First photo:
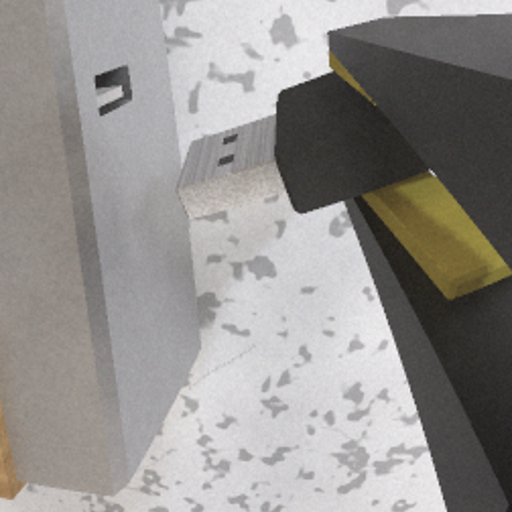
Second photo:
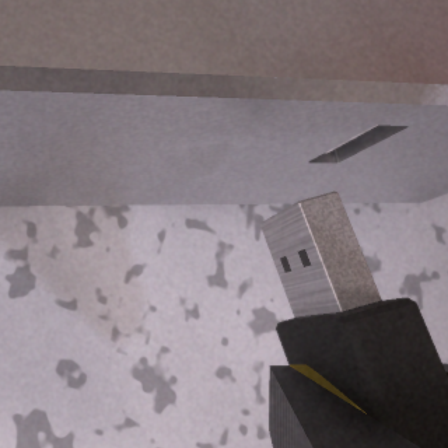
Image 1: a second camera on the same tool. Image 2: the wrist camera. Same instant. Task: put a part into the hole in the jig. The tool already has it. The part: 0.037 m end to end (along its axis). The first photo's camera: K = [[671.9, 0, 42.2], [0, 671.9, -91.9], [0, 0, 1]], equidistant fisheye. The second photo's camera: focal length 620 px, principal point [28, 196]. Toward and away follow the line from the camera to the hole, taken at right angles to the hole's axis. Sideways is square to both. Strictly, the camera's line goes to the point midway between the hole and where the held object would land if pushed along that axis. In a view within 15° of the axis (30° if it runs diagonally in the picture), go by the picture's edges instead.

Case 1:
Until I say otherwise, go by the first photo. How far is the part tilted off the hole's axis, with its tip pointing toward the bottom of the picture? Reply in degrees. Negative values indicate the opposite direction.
11

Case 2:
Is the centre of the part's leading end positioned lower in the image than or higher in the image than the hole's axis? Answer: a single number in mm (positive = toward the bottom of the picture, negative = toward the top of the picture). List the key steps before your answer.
Tip at [189, 178], hole at [114, 88]
Gap along the axis ≈ 8.5 mm
Pushed straight in, it lands at [122, 183]
Its miss has a component of 94.6 px toward the bottom of the picture
Scale that way ≈ 8.03 px/mm
Offset = 94.6 / 8.03 = 11.8 mm
Final answer: 11.8

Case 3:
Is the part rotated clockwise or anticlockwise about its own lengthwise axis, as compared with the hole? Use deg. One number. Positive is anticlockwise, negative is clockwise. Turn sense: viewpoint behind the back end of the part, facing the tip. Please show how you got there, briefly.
Across its tip, its midline runs from [182, 163] to [196, 194]
Matched to the hole, that would run from [183, 161] to [195, 196]
So it's rolled about 14° anticlockwise
Final answer: 14

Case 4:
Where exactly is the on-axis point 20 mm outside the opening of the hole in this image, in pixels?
[276, 68]

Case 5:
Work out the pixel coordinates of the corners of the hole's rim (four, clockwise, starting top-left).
[93, 76], [127, 63], [132, 99], [99, 117]

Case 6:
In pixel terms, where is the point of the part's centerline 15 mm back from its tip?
[311, 140]

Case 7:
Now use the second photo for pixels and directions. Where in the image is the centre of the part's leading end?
[295, 207]

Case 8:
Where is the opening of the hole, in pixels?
[354, 145]

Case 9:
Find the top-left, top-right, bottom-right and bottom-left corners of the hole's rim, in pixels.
[306, 162], [374, 125], [410, 126], [338, 163]

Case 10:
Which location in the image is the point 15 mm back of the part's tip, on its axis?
[346, 338]

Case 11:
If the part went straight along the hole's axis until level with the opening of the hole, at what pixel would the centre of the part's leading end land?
[281, 138]
